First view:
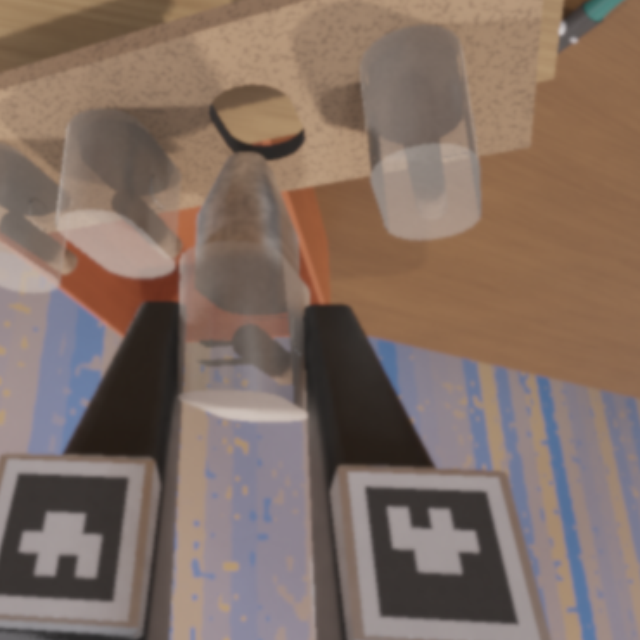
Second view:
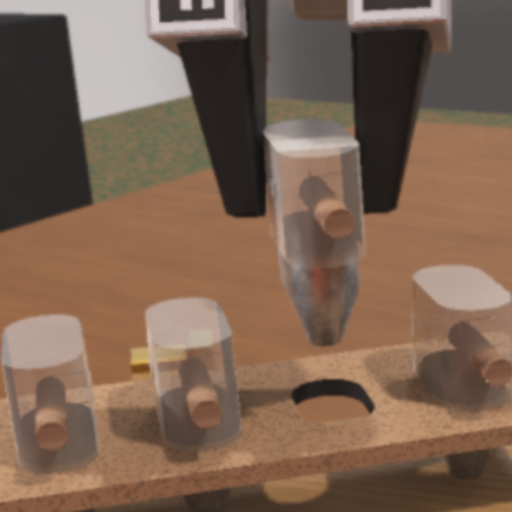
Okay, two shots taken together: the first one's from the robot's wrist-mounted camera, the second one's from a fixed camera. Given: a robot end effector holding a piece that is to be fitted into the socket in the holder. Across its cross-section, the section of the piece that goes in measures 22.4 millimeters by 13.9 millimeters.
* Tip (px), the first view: (249, 168)
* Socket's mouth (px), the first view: (258, 126)
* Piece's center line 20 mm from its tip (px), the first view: (248, 278)
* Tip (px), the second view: (323, 335)
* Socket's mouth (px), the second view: (332, 400)
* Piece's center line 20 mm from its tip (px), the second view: (316, 241)
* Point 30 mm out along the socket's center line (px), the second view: (323, 257)
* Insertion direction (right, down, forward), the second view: [0.07, 0.91, 0.40]
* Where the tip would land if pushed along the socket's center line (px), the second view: (326, 391)
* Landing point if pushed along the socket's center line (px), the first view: (249, 110)
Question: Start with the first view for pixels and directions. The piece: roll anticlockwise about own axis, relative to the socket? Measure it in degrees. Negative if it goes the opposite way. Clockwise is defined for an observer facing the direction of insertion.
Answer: 0
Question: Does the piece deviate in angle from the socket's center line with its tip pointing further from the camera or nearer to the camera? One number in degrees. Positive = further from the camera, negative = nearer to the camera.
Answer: -3
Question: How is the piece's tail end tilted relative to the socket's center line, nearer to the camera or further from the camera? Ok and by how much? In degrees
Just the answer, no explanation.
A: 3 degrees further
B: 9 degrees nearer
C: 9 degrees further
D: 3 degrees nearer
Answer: A
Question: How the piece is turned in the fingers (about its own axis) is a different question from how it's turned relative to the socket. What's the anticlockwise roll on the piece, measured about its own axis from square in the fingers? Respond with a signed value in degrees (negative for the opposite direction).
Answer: 19
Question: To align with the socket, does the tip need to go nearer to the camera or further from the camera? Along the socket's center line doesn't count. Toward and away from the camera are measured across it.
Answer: Further
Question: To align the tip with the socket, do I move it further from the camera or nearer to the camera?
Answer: Further
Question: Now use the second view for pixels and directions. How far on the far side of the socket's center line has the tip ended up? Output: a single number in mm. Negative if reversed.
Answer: 5
